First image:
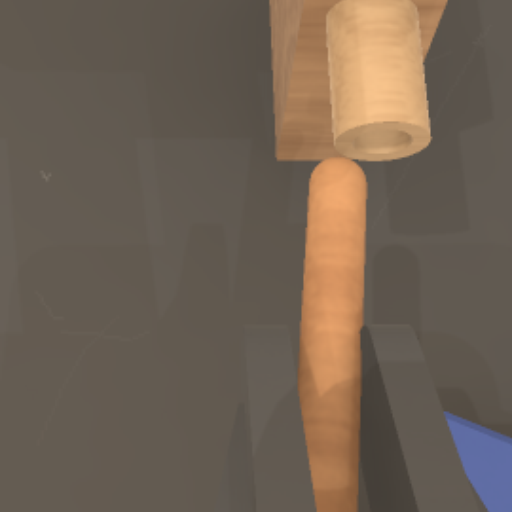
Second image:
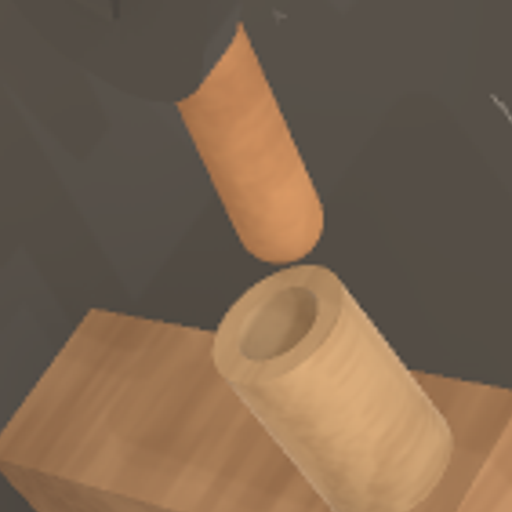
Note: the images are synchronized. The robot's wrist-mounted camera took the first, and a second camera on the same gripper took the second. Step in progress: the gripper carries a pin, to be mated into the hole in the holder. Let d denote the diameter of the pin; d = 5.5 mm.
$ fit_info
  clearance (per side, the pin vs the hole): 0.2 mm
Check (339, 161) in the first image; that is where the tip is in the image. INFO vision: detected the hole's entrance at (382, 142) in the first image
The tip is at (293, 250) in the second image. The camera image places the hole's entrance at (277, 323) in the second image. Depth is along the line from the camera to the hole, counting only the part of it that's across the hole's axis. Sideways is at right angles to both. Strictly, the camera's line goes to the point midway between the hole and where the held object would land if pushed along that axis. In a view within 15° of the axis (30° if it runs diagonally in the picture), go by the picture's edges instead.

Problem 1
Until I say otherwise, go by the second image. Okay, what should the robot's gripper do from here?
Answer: Tilt the pin's rear end 10 deg left and 4 deg to the far side, pivoting on its tip. Move the pin 3.6 mm left and 2.4 mm to the near side. Then guide it straight in.
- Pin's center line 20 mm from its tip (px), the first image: (330, 352)
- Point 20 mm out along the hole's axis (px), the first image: (399, 342)
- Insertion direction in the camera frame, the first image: [0.00, -0.91, 0.42]
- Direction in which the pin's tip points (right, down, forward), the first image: [0.12, -0.83, 0.55]
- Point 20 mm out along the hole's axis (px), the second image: (103, 102)
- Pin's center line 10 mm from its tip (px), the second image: (239, 131)
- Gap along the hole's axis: 1.9 mm
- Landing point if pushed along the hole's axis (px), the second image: (308, 269)
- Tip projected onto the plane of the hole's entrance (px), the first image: (337, 144)
